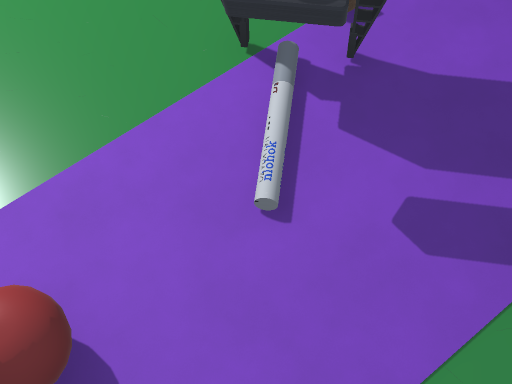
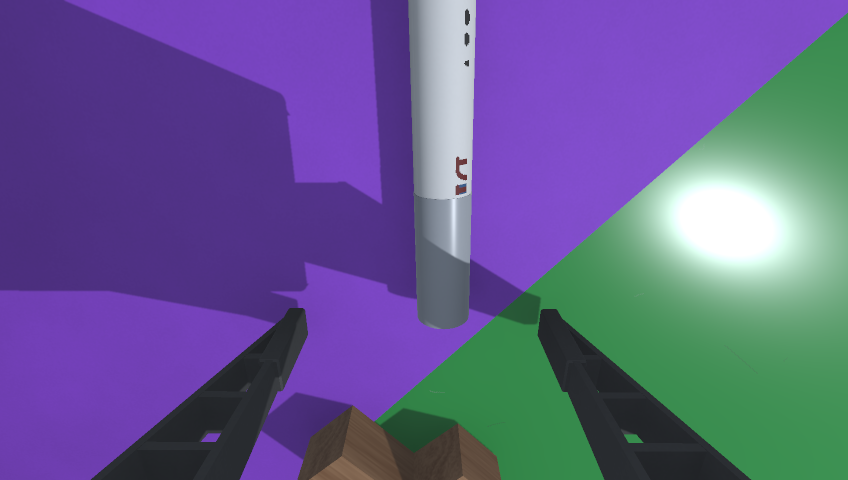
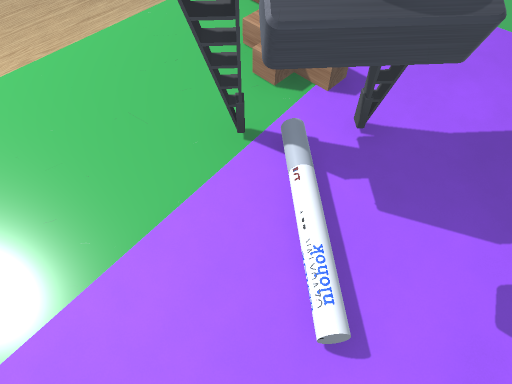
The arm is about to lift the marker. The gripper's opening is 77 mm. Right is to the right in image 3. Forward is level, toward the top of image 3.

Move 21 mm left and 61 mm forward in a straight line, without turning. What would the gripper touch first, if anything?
The T-shaped wooden piece
